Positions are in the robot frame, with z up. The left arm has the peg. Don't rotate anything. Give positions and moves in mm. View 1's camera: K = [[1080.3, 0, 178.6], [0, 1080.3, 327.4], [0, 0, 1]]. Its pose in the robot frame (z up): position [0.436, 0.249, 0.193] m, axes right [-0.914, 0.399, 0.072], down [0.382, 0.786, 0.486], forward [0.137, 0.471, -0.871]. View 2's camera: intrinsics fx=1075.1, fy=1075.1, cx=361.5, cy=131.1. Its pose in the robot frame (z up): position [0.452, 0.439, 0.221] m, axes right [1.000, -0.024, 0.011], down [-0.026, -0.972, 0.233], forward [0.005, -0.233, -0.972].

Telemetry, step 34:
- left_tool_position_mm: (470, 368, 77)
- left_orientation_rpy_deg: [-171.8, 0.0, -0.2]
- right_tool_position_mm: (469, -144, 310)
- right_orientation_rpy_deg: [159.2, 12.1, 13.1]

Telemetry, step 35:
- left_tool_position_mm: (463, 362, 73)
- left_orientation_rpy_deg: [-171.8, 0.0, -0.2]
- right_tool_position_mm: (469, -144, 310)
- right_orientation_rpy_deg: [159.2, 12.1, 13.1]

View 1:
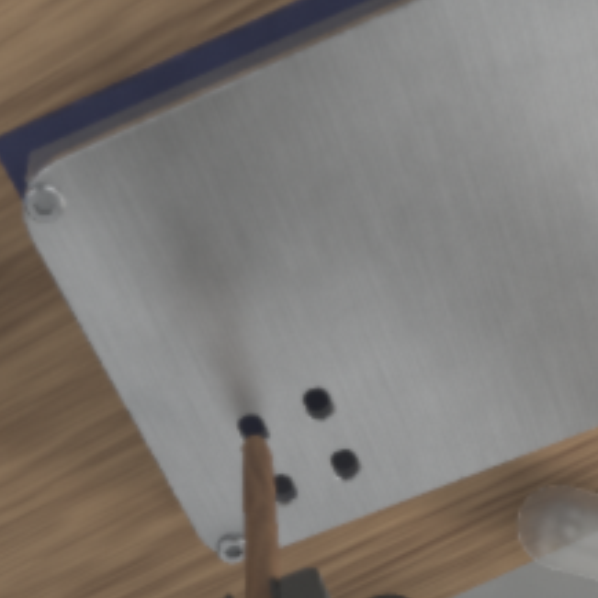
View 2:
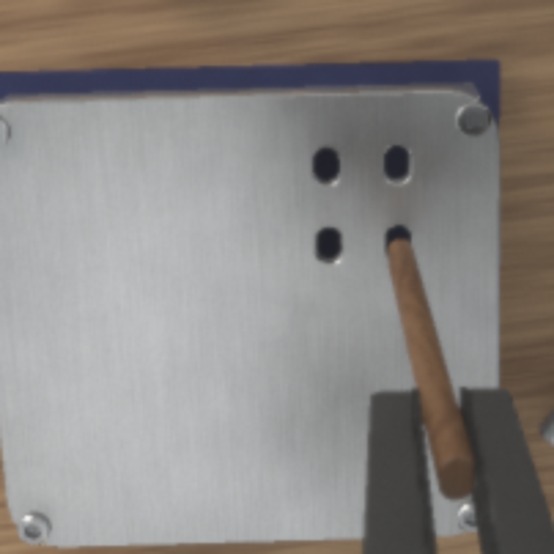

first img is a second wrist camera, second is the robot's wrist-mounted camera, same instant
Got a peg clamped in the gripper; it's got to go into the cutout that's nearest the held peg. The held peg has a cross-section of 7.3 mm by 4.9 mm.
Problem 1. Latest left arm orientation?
[-171.8, 0.0, -0.2]
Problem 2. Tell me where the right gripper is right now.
(469, -144, 310)
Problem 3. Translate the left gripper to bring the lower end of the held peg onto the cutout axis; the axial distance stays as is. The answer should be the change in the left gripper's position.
(0, 0, 0)
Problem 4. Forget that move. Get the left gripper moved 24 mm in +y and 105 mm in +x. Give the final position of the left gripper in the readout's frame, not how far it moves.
(568, 386, 73)
